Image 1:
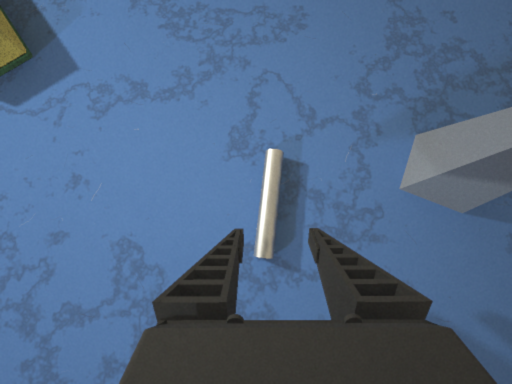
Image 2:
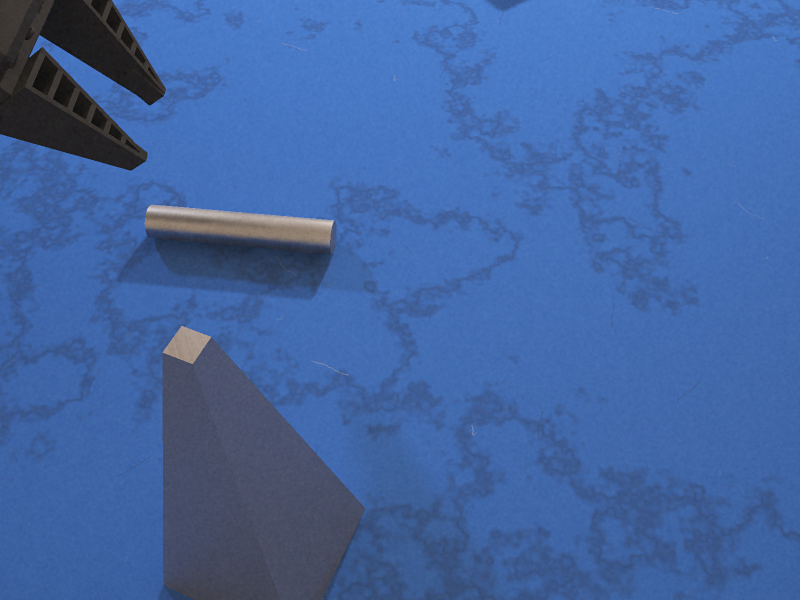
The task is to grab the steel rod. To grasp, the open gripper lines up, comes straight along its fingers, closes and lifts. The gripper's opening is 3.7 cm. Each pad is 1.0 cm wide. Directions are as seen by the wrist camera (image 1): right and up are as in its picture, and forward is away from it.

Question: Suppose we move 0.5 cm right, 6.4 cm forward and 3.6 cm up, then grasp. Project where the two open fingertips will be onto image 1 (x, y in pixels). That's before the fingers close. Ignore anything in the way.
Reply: (253, 179) and (296, 179)

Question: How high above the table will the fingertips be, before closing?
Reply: 1.9 cm

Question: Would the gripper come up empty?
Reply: Yes.
